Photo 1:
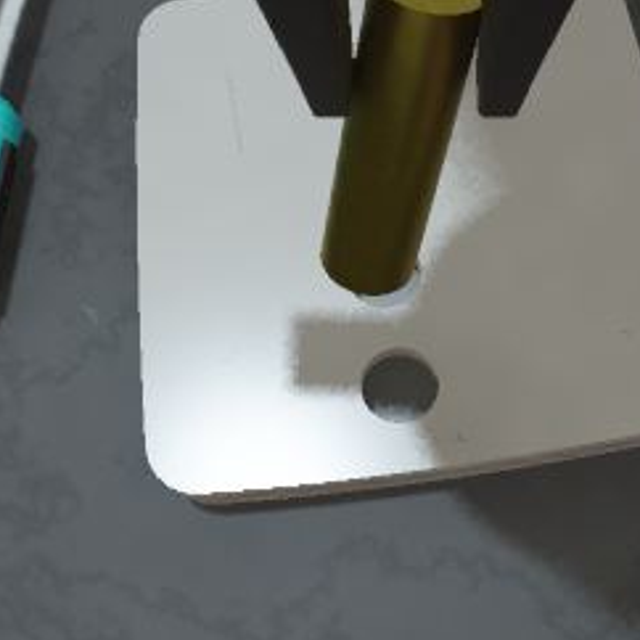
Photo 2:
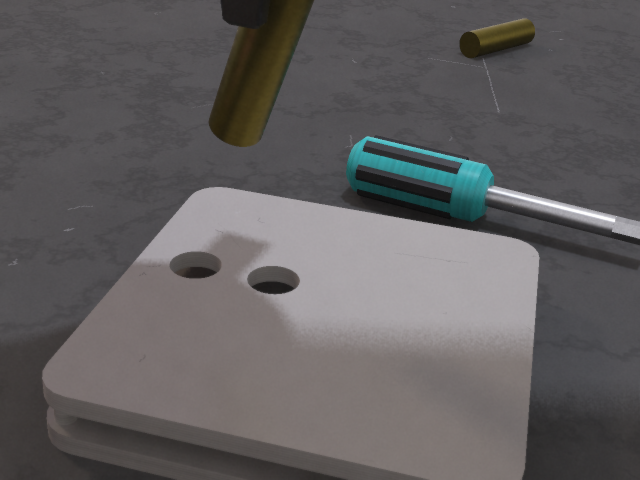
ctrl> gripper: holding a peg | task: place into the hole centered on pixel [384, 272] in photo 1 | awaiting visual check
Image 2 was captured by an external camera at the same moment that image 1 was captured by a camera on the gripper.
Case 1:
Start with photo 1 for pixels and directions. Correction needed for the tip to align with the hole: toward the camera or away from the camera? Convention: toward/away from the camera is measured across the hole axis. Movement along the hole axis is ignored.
away
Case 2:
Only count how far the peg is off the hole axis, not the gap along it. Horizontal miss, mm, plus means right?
-2.4 mm
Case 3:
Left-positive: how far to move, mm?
-2.4 mm
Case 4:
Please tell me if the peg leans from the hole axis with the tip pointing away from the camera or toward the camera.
toward
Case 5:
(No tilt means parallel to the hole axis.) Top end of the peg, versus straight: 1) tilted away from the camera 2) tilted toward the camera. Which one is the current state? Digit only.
1
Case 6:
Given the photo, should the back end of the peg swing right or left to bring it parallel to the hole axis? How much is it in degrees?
13° left
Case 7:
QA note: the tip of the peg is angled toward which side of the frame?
Left
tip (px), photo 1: [367, 258]
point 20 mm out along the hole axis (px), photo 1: [380, 231]
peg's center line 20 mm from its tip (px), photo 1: [390, 156]
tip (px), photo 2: [235, 127]
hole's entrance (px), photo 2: [273, 279]
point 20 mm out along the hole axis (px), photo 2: [276, 211]
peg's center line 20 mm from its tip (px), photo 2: [258, 63]
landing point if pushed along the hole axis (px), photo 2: [232, 266]
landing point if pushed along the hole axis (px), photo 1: [377, 336]
